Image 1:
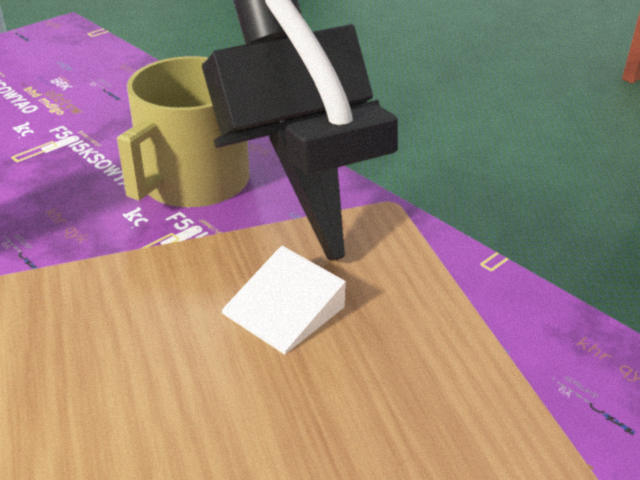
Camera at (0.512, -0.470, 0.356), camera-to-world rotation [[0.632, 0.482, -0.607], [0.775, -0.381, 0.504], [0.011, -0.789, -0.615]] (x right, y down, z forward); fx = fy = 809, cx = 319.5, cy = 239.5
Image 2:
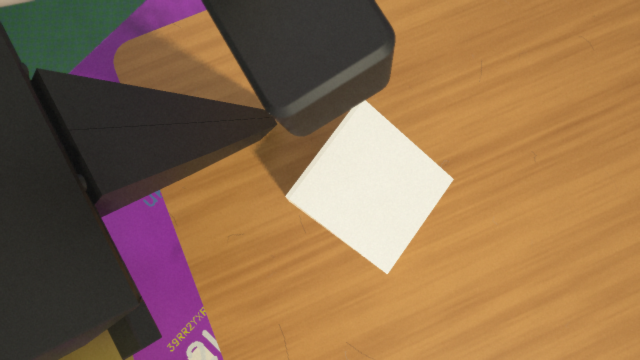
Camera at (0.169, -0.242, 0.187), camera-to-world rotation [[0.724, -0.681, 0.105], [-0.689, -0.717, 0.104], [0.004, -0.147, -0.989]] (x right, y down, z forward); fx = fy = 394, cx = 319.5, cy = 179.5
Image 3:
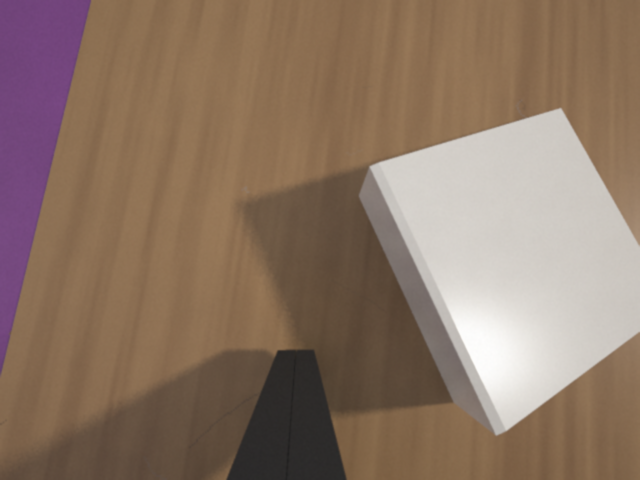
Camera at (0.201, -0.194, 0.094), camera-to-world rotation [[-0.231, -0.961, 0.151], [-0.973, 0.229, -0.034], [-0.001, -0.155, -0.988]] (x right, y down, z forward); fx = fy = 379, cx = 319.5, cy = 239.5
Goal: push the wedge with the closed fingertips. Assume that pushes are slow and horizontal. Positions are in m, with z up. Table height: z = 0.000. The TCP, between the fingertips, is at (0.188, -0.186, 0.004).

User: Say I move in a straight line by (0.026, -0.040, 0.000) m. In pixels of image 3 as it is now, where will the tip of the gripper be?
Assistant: (433, 220)

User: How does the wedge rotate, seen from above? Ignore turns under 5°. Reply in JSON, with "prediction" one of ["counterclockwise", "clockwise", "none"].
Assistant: {"prediction": "clockwise"}
